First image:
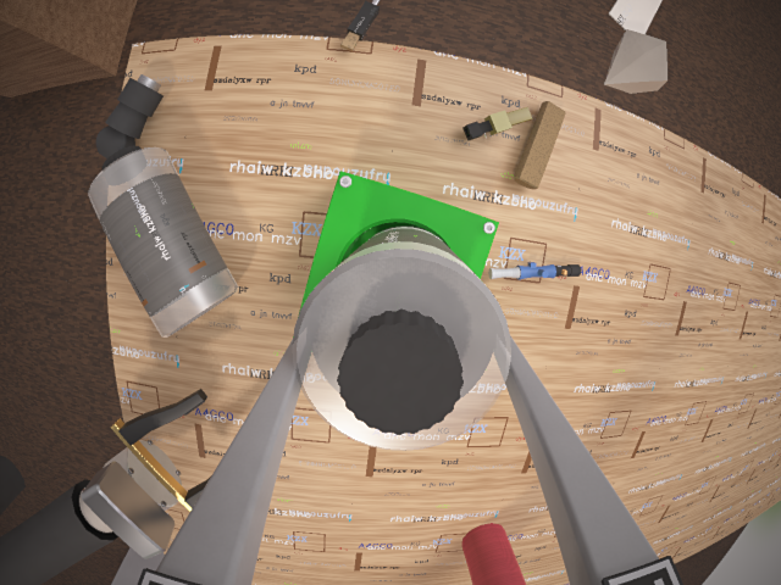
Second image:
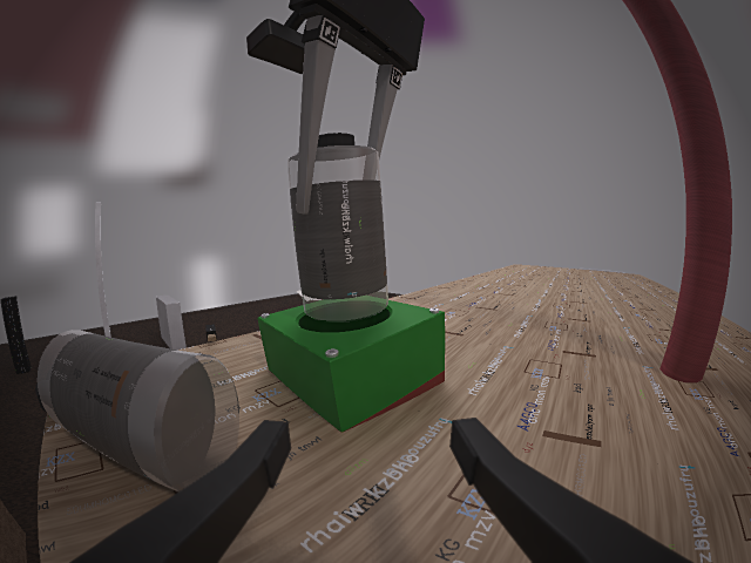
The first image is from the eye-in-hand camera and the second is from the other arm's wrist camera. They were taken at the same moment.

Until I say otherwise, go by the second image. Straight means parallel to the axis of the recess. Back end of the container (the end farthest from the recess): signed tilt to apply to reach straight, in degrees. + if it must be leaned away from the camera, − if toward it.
3°
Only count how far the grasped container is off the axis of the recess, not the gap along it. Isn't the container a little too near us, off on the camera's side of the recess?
No
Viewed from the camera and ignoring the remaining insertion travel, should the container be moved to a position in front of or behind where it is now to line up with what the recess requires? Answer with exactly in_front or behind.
in_front
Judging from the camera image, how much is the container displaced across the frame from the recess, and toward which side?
2.6 mm toward the right
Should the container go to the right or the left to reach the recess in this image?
The left
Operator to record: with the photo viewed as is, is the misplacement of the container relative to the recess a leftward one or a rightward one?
Rightward
